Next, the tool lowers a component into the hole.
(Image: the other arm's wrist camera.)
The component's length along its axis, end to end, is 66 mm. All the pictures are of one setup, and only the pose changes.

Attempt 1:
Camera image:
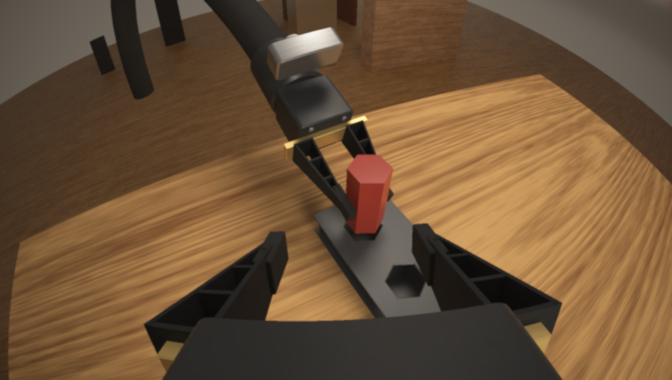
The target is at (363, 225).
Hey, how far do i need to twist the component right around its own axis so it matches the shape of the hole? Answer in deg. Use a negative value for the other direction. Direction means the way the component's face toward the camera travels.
0

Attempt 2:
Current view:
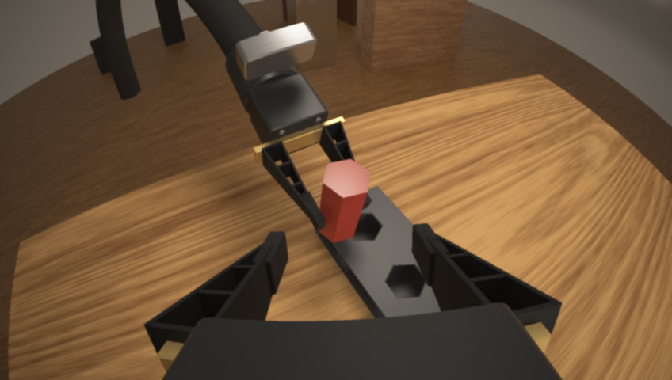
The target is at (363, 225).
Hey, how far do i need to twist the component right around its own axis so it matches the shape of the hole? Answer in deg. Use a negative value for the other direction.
-19

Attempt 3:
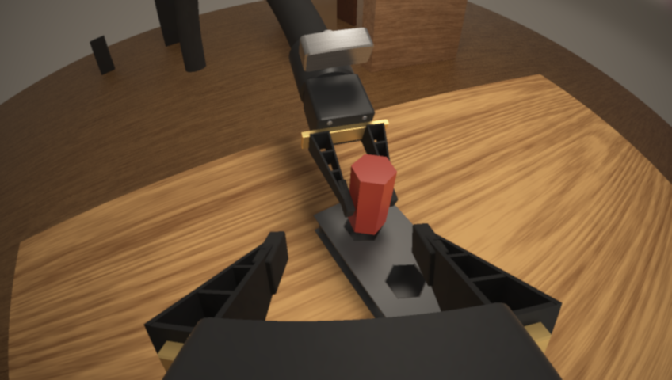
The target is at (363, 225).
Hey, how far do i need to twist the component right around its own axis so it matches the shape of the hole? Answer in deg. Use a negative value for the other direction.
10

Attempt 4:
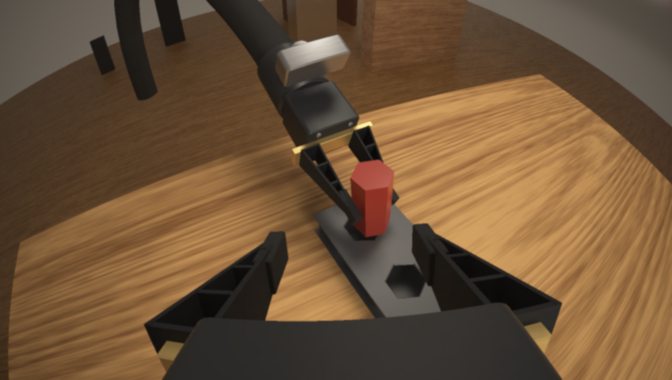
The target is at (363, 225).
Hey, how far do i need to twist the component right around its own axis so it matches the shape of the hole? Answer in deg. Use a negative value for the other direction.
-7
